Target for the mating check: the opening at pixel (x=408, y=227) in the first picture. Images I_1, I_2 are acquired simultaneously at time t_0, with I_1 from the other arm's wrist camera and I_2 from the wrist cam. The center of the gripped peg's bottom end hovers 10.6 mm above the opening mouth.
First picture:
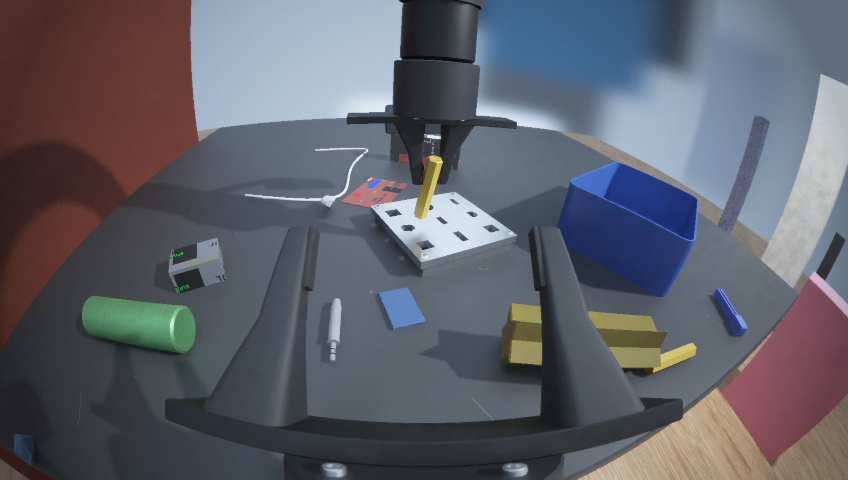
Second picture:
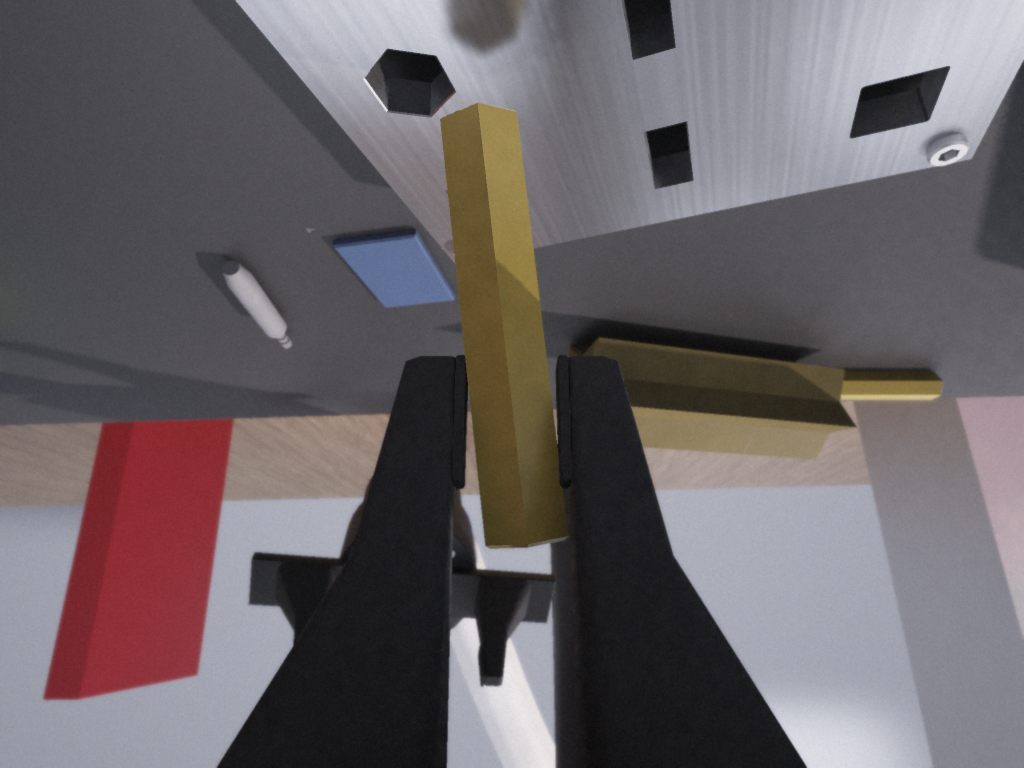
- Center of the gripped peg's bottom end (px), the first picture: (420, 215)
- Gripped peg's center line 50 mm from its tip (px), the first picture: (432, 169)
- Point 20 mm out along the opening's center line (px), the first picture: (409, 207)
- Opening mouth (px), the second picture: (410, 85)
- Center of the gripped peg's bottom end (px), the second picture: (478, 124)
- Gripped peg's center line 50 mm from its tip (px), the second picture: (517, 467)
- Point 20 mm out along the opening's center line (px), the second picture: (405, 192)
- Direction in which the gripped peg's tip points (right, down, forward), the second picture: [-0.11, -0.99, 0.12]
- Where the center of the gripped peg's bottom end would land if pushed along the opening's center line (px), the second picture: (478, 68)
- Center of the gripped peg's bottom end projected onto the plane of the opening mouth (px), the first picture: (419, 225)
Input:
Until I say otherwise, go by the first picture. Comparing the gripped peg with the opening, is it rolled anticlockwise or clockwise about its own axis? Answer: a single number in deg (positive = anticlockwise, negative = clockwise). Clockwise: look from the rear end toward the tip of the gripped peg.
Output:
-19
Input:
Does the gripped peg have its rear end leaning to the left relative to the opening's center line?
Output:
No
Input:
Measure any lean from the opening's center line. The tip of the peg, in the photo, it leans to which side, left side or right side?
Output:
left
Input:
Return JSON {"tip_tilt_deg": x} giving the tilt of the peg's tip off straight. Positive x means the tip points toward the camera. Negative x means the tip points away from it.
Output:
{"tip_tilt_deg": -12}
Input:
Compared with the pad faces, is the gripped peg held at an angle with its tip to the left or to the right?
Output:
Left
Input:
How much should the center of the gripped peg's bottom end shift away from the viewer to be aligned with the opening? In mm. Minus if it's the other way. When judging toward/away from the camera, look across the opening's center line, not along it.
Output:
-5.0
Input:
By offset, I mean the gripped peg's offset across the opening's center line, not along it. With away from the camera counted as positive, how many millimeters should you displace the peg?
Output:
-5.0 mm
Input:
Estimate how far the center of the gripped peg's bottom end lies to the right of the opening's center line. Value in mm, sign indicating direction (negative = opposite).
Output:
10.1
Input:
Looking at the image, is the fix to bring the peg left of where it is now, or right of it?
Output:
The fix is to bring it left.
